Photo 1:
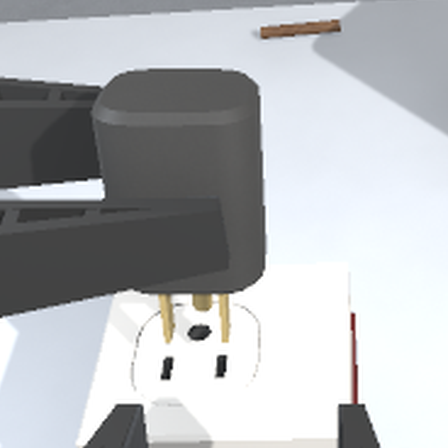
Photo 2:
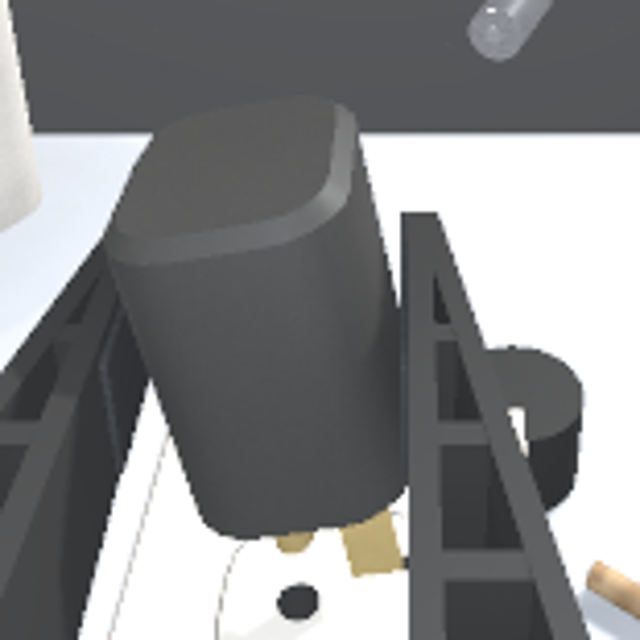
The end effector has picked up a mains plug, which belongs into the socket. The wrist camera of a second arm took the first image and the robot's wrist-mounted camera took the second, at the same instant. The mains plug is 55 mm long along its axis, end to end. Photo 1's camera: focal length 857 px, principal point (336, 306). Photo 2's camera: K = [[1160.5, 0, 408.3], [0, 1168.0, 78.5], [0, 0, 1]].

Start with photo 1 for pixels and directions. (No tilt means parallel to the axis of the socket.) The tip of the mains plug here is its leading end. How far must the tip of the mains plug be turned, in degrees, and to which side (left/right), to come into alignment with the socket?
6.1 degrees, right

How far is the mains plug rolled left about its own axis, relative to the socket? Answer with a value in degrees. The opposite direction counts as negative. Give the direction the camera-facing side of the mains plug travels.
-1.8

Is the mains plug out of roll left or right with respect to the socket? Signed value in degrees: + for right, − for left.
1.8

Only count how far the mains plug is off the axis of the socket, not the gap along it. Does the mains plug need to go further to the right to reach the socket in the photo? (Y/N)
N

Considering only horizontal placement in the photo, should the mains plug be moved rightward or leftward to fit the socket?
It should be moved leftward.

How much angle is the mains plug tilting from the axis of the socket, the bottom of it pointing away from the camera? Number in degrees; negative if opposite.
-9.7

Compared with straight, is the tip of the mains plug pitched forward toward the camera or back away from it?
The tip is pitched forward toward the camera.
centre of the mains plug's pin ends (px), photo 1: (200, 322)
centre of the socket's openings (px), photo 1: (196, 350)
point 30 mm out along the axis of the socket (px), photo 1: (173, 257)
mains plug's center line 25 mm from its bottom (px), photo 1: (191, 227)
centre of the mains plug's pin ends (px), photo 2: (340, 536)
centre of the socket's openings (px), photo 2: (343, 602)
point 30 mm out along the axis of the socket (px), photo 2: (336, 432)
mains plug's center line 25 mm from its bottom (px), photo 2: (296, 382)
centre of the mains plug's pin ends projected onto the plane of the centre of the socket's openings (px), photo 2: (342, 586)
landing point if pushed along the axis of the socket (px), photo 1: (207, 349)

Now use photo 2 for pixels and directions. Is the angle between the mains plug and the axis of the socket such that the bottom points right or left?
right

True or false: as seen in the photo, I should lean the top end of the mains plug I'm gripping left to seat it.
False
